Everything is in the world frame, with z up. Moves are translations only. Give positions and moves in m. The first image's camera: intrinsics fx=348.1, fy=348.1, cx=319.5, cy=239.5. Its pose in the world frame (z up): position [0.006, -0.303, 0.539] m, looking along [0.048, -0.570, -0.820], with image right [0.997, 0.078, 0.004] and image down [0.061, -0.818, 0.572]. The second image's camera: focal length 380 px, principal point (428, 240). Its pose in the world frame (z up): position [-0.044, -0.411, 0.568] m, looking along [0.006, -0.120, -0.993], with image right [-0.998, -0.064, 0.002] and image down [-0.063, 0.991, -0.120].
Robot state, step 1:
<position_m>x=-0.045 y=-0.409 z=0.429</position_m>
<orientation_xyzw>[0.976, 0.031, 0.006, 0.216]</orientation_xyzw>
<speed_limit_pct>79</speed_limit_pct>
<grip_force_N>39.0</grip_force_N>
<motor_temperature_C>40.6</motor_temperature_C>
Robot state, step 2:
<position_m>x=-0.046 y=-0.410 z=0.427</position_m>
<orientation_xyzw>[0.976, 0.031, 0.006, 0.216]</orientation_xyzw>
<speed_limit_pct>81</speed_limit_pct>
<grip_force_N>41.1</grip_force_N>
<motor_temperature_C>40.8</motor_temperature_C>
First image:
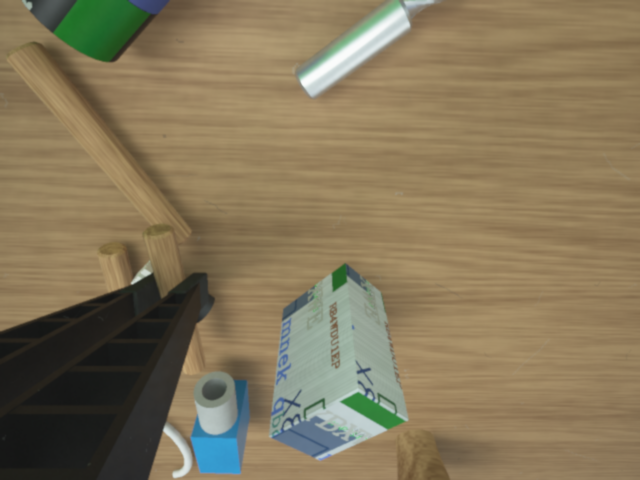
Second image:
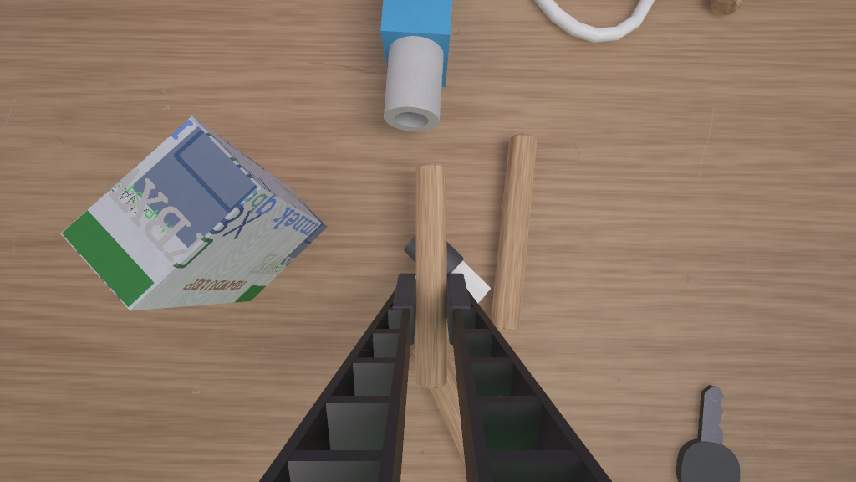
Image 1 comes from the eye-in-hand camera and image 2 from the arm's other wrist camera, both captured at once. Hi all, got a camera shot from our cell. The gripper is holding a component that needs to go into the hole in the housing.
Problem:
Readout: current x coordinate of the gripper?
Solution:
-0.046 m

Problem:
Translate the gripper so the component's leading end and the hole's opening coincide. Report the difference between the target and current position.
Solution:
x=0.008 y=-0.016 z=0.001

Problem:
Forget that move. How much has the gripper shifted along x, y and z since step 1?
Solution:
x=-0.001 y=-0.001 z=-0.002
